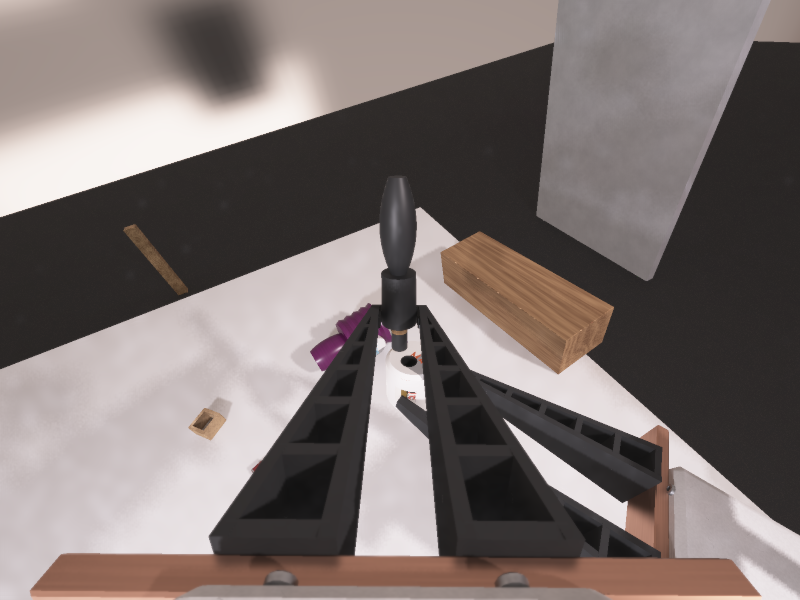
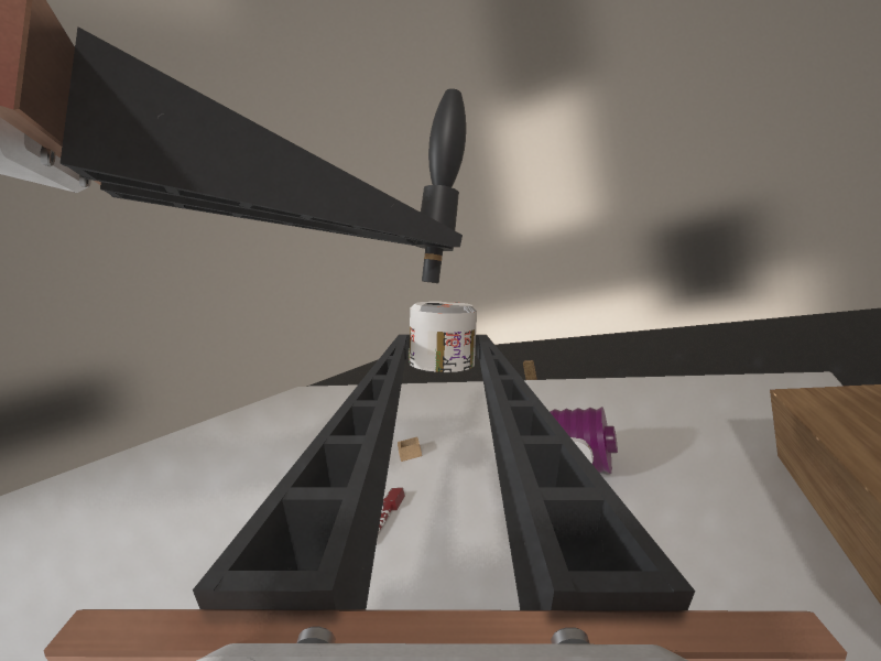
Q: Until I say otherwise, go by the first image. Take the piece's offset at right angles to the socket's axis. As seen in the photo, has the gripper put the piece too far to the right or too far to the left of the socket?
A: It has put it too far to the left.
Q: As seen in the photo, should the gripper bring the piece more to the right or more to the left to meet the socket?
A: It should bring it more to the right.
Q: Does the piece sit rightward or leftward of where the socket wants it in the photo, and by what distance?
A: Leftward, 5.0 mm
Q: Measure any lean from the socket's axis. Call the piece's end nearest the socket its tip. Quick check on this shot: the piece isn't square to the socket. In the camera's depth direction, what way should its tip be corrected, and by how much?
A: Away from the camera, 7°
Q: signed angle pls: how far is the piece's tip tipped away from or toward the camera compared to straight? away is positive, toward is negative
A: -7°
